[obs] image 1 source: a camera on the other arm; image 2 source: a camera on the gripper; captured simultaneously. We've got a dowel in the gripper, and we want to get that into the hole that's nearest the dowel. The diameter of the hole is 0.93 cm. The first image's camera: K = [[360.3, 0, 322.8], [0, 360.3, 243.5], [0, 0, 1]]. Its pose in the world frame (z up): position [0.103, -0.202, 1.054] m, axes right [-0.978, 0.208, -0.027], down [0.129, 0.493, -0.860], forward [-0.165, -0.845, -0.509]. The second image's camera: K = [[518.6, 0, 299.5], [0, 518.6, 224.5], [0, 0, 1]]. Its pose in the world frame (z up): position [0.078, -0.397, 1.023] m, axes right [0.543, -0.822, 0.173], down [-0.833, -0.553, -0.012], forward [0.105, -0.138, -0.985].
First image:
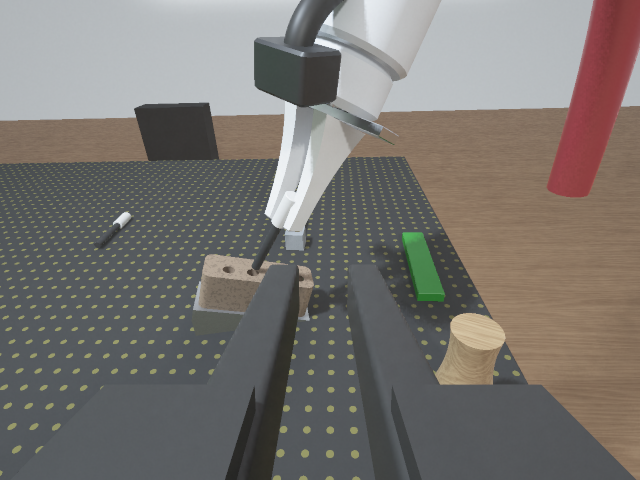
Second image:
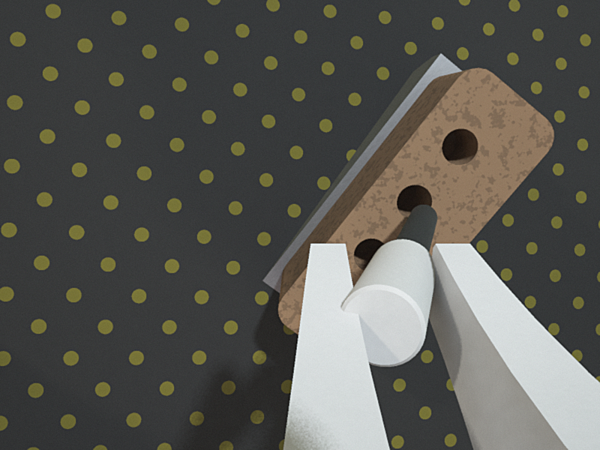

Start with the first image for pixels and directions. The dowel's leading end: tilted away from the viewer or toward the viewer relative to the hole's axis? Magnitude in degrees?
Away, 13°

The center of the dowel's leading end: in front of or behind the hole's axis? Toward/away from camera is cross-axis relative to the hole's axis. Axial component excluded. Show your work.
The first image: leading end at (255, 266), hole at (252, 272)
The second image: leading end at (423, 217), hole at (414, 202)
Let g be the gap along the axis, d the offset away from the first image's camera, and s the offset to the right in the first image
s ≈ 1.3 mm
In the first image it looks 4.9 mm out along the axis: 0.83 g + 0.56 d = 4.9
In the second image it looks 4.3 mm out along the axis: 0.28 g + 0.96 d - 0.09 s = 4.3
Solving: g = 3.5 mm, d = 3.6 mm
So: Behind
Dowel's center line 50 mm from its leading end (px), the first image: (279, 221)
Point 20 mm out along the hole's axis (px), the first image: (257, 250)
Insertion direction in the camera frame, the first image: [-0.25, 0.85, 0.45]
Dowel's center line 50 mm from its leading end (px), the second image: (401, 273)
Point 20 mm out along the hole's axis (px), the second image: (433, 217)
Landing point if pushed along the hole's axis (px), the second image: (420, 215)
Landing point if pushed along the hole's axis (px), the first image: (255, 270)

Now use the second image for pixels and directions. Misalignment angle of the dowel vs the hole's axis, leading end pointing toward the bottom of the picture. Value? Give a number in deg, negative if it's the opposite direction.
1
